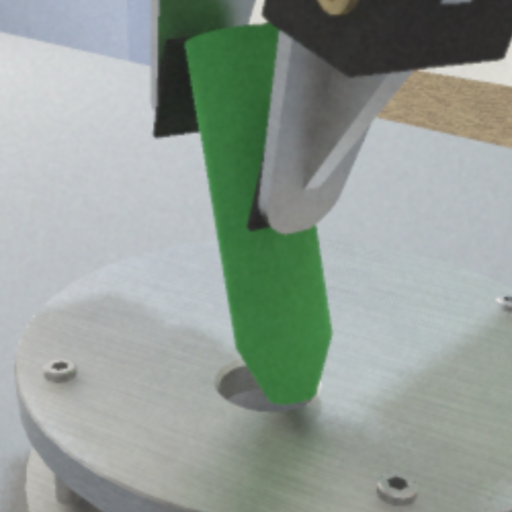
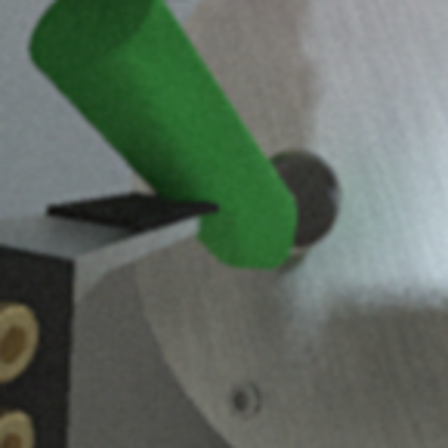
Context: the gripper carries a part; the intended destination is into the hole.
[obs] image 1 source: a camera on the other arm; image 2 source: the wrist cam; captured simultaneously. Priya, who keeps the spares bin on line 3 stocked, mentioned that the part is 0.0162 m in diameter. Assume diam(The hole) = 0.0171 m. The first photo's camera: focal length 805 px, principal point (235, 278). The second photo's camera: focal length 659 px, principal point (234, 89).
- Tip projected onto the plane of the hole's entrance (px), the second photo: (275, 249)
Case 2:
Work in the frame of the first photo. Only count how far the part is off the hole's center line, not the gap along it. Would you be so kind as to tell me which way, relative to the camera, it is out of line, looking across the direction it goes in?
Toward the camera
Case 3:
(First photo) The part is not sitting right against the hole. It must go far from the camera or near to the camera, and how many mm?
Far from the camera, by 7.9 mm.
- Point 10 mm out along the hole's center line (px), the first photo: (270, 332)
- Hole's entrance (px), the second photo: (292, 200)
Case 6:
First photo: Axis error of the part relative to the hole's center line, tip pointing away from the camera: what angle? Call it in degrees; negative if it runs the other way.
-15
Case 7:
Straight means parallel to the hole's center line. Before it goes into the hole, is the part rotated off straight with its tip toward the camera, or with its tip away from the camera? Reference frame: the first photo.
It's rotated with its tip toward the camera.
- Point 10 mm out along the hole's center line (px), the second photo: (268, 190)
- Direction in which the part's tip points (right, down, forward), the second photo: [0.38, 0.61, 0.70]
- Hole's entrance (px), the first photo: (267, 382)
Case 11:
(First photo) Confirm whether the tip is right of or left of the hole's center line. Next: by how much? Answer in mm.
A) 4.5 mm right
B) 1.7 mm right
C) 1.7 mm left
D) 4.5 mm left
A
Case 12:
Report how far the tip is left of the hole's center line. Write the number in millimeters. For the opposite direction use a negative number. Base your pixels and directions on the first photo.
-4.5
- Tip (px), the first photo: (292, 396)
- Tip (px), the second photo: (270, 247)
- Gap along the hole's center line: 2.4 mm
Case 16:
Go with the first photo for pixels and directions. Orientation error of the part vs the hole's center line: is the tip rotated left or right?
Right
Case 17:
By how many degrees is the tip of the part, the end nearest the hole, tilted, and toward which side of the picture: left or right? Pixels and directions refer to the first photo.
12° to the right
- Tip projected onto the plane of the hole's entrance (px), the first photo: (291, 408)
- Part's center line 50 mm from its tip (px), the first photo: (245, 93)
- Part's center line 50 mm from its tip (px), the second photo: (129, 68)
